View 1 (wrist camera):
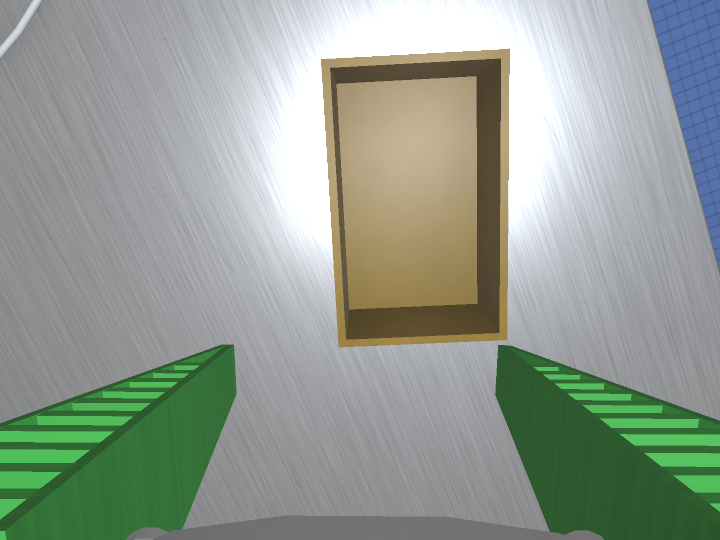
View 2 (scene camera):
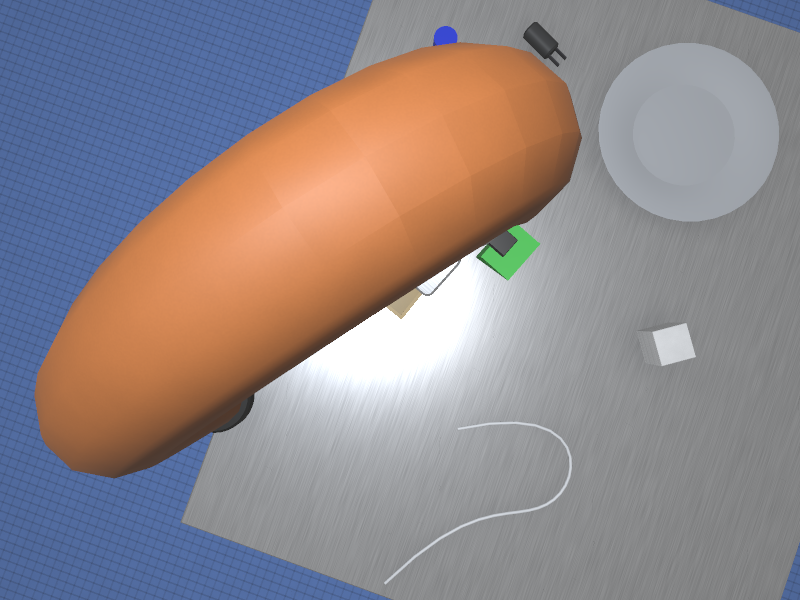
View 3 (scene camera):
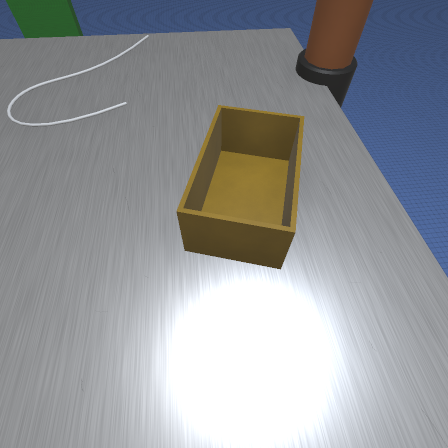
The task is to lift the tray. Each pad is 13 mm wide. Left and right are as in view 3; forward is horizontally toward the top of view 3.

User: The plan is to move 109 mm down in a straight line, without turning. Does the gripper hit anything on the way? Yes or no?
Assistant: No
